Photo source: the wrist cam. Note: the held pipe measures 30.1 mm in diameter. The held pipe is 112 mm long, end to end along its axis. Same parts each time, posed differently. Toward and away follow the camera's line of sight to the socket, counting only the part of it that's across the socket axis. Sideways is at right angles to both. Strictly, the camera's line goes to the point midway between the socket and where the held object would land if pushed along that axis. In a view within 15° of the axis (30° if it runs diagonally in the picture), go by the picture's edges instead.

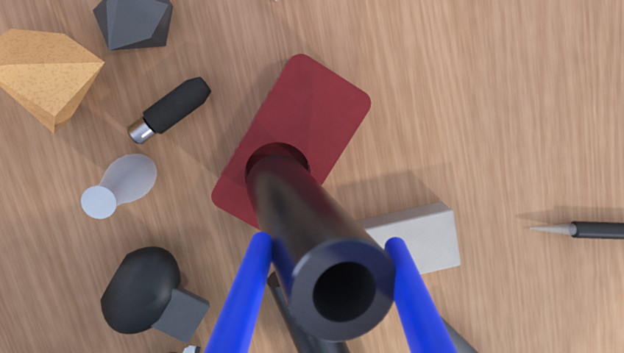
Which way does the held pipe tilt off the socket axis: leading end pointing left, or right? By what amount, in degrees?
9° left
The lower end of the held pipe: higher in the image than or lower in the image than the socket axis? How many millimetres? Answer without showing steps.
2.9 mm lower
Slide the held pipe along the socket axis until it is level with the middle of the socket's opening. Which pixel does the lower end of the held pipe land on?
[277, 180]
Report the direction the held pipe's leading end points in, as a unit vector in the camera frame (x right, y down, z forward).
[-0.22, -0.23, 0.95]

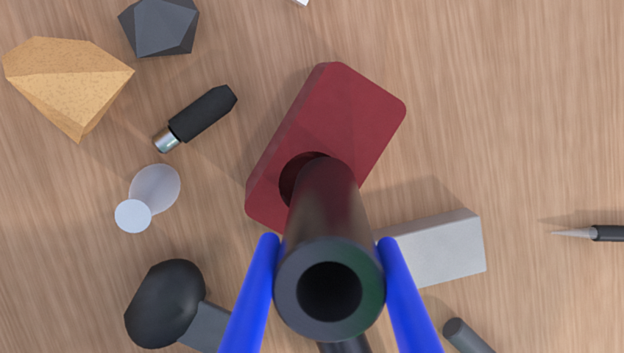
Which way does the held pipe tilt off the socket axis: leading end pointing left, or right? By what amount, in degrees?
7° right
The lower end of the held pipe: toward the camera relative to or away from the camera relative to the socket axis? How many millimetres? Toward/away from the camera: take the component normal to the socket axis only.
3.8 mm away
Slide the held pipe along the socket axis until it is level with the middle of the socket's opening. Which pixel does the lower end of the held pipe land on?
[325, 185]
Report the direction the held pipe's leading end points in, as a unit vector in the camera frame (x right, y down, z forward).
[0.02, -0.22, 0.98]

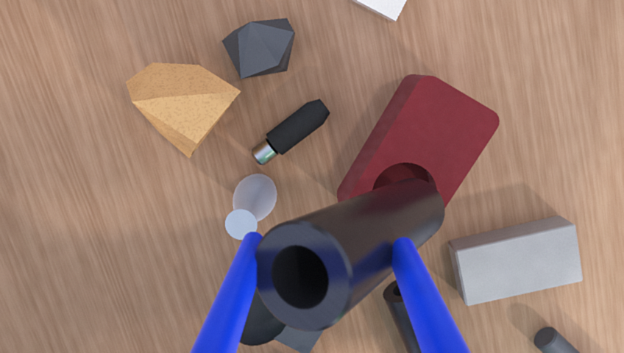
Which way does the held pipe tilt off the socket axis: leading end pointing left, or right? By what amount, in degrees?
26° right
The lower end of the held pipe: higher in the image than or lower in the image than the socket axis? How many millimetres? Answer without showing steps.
2.6 mm lower
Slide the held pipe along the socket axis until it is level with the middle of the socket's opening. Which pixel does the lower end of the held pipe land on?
[405, 199]
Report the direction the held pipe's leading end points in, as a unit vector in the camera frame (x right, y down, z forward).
[0.45, -0.10, 0.89]

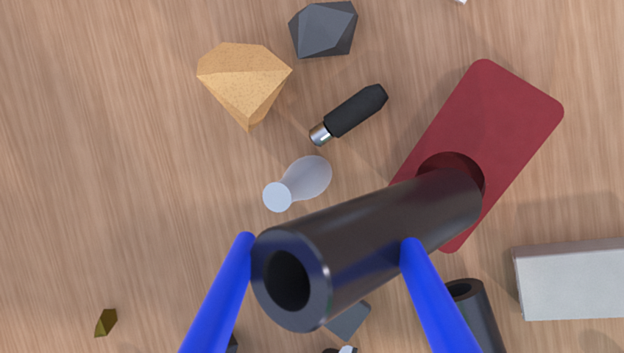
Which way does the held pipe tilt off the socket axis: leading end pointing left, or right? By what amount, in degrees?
20° right
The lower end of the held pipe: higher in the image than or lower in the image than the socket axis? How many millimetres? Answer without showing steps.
3.8 mm lower
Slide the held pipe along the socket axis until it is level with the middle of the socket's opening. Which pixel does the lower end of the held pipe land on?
[449, 193]
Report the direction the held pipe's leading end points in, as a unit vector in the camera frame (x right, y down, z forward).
[0.62, -0.16, 0.77]

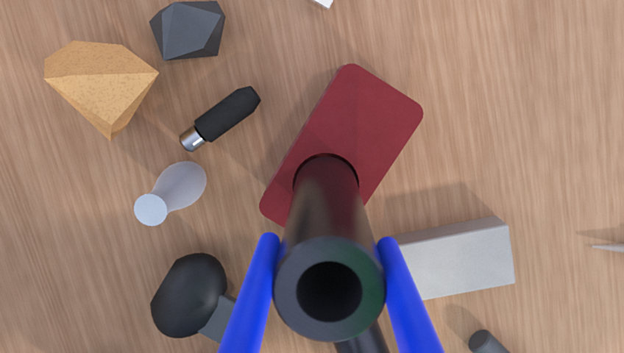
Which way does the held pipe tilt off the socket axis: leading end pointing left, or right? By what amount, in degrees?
0°
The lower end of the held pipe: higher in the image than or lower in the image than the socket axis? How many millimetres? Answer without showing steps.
0.0 mm
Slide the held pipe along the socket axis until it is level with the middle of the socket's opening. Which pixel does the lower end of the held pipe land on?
[325, 185]
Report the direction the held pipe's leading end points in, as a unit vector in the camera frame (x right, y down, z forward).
[0.02, -0.22, 0.98]
